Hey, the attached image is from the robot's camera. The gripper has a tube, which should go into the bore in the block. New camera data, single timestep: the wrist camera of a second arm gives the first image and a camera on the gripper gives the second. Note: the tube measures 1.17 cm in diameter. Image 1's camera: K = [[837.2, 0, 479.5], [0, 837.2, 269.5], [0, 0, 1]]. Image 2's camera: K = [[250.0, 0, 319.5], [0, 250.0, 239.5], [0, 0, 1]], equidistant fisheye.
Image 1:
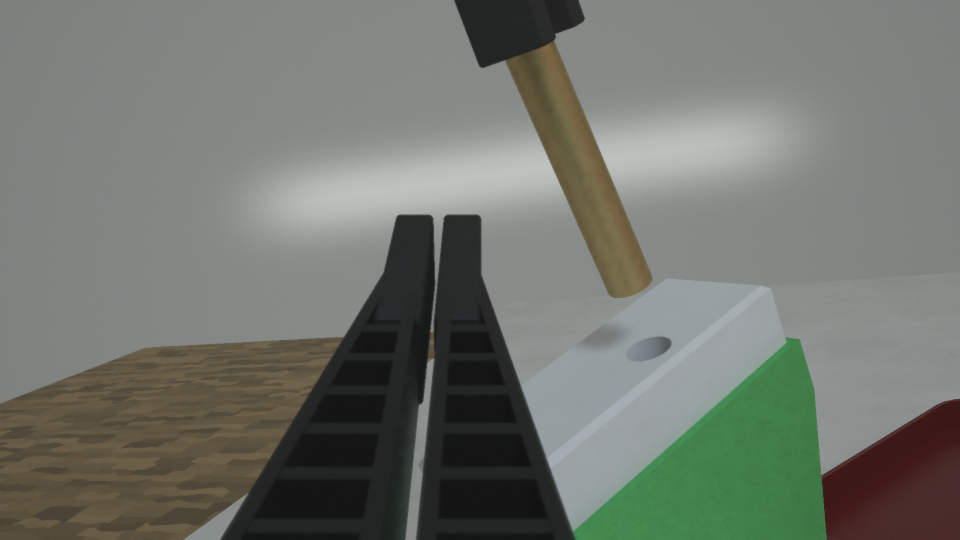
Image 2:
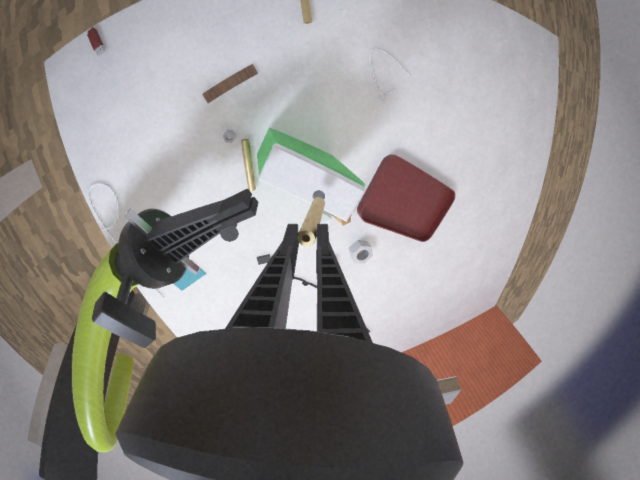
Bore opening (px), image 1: [648, 348]
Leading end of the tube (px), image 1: [630, 284]
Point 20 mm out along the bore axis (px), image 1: [623, 280]
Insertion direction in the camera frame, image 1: [0.36, 0.88, 0.29]
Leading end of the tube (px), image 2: [318, 203]
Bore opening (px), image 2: [318, 196]
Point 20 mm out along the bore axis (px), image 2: [318, 202]
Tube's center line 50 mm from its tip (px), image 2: [311, 224]
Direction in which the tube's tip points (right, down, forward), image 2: [0.10, -0.43, 0.90]
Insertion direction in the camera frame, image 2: [0.00, -0.45, 0.89]
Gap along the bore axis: 18.4 mm
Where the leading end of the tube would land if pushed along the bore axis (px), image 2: [318, 197]
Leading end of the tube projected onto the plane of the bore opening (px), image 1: [652, 348]
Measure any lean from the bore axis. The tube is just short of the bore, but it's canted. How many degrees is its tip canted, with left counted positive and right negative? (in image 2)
-6°
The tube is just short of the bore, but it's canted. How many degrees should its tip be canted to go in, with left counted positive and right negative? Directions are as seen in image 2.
+6°
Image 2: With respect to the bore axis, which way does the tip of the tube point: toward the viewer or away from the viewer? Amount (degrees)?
Away, 1°
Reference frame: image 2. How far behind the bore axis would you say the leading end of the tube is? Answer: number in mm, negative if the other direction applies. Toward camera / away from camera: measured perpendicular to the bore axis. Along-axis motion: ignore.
+1.2
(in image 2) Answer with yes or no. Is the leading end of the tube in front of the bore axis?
No
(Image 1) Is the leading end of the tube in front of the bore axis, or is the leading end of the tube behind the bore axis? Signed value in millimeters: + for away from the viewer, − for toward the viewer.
-0.4
